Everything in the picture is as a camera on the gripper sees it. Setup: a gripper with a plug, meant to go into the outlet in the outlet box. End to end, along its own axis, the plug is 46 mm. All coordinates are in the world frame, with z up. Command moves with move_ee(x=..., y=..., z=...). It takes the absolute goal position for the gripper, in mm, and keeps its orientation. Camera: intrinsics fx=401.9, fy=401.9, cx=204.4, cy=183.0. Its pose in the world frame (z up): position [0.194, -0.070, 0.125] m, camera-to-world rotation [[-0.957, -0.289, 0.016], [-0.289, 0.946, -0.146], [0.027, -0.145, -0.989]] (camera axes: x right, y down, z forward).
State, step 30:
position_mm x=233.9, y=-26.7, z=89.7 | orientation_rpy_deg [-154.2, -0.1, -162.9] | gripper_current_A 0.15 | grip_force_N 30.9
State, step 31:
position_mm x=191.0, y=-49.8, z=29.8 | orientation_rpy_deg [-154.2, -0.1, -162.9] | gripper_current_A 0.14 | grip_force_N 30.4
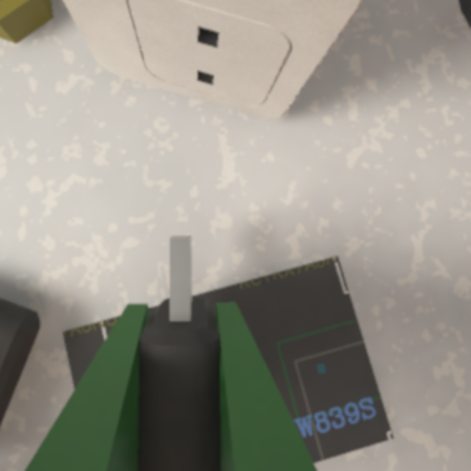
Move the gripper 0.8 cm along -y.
move_ee(x=191.0, y=-57.8, z=29.8)
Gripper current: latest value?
0.14 A
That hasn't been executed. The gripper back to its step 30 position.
move_ee(x=233.9, y=-26.7, z=89.7)
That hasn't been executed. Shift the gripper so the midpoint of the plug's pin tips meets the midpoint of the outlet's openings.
move_ee(x=198.1, y=-92.6, z=29.4)
